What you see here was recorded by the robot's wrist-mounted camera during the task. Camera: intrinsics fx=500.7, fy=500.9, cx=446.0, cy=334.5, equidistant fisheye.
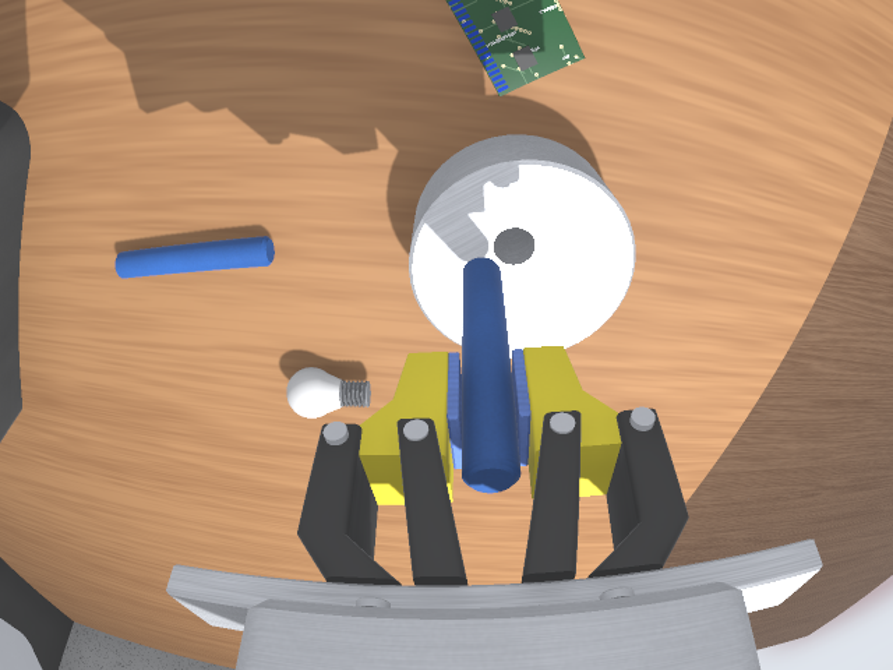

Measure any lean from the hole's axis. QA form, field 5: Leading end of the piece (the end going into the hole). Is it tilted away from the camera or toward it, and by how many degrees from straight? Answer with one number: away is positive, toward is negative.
-2°
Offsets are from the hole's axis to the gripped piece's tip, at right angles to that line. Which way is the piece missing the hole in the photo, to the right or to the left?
It's missing it to the left.
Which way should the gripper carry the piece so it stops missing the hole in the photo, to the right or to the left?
It should carry it to the right.
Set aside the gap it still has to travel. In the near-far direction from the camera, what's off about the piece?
It's too far from the camera.
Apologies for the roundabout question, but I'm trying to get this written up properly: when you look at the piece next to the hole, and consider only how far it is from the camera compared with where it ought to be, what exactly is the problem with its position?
It's too far from the camera
